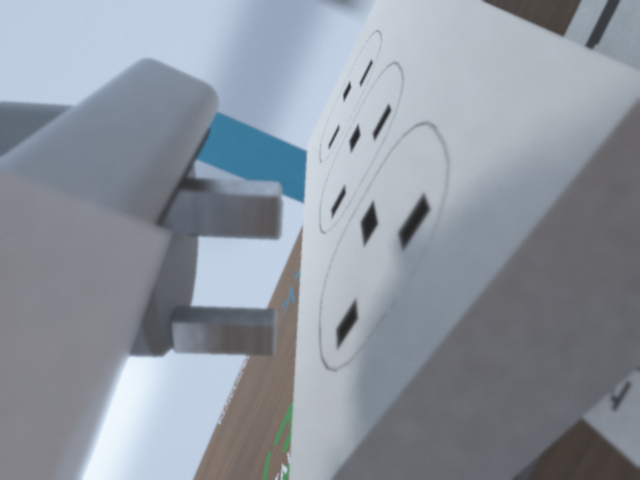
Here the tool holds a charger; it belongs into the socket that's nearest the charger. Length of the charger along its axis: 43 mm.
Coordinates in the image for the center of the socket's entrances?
(372, 244)
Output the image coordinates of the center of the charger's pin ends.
(281, 241)
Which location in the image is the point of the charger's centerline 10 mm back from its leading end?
(218, 238)
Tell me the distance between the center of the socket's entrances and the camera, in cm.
8.7 cm
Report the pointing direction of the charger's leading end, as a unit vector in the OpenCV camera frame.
[1.00, 0.04, 0.06]
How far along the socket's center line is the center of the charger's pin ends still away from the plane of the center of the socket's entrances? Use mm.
15.6 mm
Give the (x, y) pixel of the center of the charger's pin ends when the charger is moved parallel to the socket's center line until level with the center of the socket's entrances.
(366, 274)
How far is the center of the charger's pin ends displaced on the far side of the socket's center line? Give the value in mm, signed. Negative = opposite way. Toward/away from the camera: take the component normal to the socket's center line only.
-3.1
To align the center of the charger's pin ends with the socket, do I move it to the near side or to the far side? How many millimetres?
far side, 3.1 mm
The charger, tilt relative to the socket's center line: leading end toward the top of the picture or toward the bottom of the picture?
up
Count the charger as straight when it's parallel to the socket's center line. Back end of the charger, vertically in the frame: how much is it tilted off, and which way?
19°, down
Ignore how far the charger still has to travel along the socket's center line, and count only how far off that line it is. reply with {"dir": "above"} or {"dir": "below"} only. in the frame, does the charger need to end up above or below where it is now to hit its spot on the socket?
{"dir": "above"}
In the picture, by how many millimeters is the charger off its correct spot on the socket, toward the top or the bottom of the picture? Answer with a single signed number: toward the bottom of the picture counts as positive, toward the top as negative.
+5.2 mm
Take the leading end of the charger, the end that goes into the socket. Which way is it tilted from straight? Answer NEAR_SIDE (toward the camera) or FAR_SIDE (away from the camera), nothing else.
NEAR_SIDE
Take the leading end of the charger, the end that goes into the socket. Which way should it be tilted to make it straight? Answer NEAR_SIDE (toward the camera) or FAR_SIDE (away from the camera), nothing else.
FAR_SIDE
